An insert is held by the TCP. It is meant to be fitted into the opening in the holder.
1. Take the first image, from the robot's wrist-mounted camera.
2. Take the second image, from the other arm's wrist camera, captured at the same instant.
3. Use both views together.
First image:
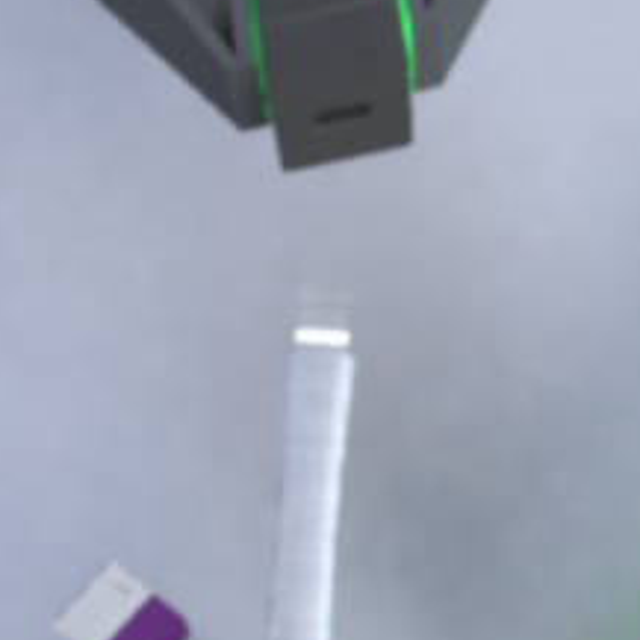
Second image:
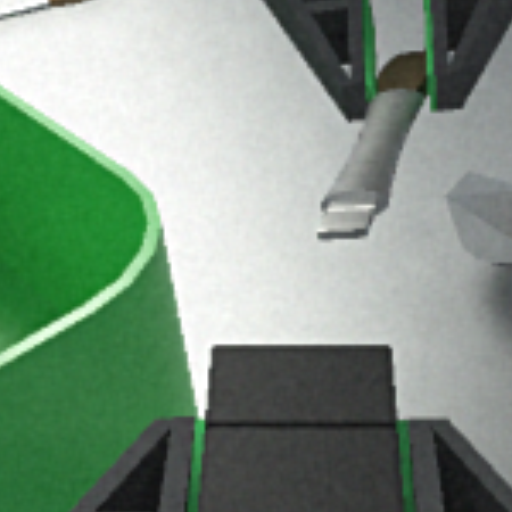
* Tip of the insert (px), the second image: (341, 234)
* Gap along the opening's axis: 26.0 mm
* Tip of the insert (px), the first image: (325, 286)
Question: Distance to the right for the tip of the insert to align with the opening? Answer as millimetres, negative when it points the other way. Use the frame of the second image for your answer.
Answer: -4.7
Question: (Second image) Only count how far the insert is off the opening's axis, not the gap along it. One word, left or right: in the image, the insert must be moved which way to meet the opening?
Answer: left
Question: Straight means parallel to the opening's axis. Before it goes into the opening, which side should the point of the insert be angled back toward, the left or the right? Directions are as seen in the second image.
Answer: It should be angled back toward the right.
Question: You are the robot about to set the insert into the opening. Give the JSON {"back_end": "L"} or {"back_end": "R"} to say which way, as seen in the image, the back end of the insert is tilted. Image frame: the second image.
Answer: {"back_end": "R"}
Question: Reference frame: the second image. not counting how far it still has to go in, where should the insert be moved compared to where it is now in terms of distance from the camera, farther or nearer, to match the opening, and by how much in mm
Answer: nearer, 1.1 mm
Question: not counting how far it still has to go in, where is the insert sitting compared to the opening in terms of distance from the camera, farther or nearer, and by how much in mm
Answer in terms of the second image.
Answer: farther, 1.1 mm
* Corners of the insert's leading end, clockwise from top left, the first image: (301, 282), (351, 285), (350, 290), (300, 287)
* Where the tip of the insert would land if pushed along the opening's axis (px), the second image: (347, 396)
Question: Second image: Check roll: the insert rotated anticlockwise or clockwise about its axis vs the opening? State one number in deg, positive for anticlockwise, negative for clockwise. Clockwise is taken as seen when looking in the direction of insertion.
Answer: -10
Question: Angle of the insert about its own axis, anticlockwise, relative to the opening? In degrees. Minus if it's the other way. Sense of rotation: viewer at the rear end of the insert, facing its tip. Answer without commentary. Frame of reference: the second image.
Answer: -10
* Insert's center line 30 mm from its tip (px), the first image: (306, 533)
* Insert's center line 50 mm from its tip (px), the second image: (397, 101)
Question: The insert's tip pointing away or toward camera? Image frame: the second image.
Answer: toward
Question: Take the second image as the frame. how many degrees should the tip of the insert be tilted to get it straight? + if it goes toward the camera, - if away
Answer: -15°
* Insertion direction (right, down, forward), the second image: [-0.04, 0.74, -0.67]
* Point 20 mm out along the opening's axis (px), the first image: (359, 234)
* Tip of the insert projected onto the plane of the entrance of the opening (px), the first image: (306, 131)
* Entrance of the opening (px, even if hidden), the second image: (300, 389)
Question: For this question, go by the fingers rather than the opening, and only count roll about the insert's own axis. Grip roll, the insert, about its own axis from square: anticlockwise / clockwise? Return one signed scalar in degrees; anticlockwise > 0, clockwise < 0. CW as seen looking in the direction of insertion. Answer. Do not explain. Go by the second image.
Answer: 0
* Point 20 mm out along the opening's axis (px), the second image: (301, 261)
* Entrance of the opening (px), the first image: (341, 116)
